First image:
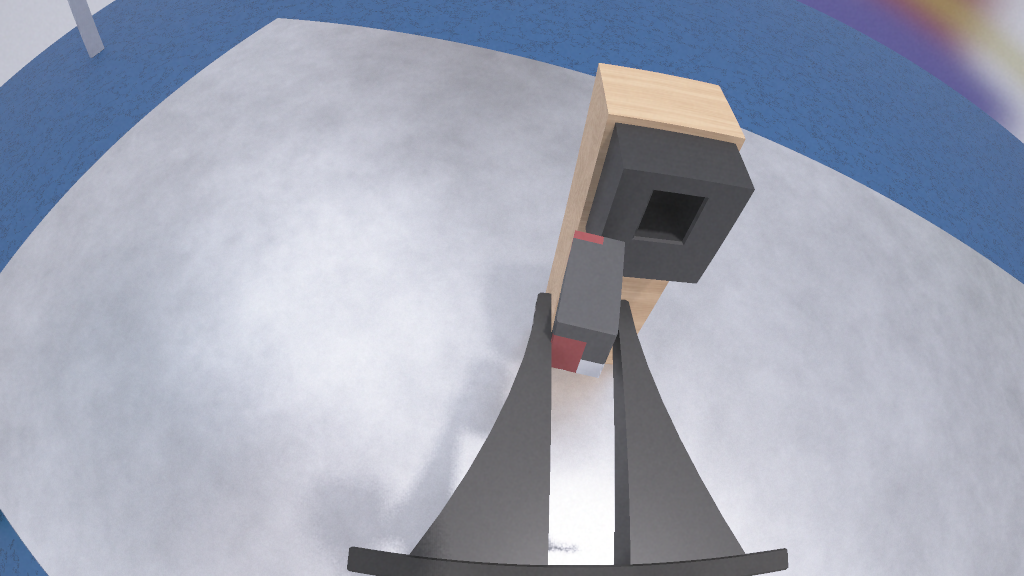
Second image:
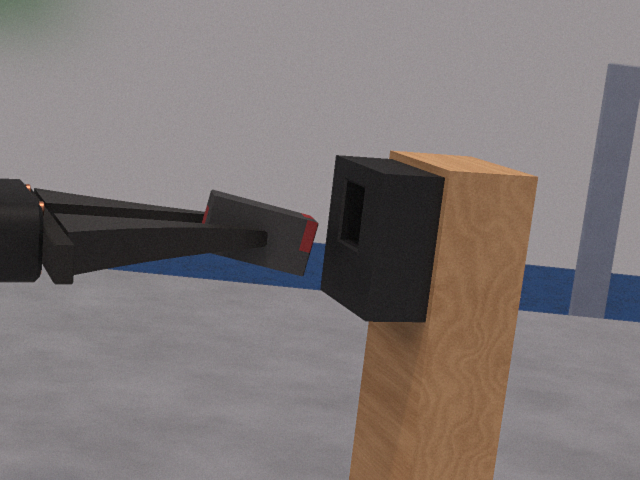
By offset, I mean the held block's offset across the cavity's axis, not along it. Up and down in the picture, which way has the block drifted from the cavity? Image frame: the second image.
Down
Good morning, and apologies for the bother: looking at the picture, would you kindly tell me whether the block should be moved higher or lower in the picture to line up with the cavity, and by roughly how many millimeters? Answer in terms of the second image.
Higher, by 12 mm
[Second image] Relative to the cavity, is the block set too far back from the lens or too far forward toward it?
Too far back from the lens, 25 mm.
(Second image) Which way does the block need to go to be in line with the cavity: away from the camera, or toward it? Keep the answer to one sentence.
It needs to go toward the camera.
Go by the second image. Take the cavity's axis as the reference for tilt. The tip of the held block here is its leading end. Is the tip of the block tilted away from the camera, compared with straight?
No
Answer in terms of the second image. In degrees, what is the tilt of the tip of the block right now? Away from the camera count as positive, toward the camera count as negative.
-9°
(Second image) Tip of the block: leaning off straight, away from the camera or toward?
Toward
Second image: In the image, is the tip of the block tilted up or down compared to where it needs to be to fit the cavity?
down
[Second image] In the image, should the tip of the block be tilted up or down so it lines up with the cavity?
up
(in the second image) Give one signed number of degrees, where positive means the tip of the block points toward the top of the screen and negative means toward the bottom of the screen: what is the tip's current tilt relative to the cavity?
-12
